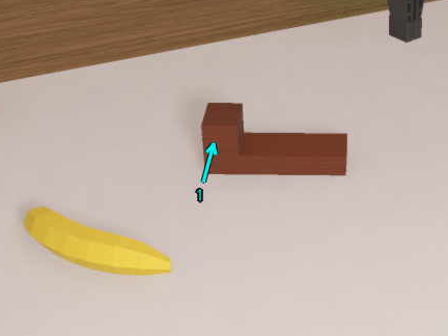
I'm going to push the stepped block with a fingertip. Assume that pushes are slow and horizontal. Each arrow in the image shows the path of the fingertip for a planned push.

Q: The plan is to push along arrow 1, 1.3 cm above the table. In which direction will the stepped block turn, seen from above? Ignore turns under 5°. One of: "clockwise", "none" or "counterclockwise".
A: clockwise
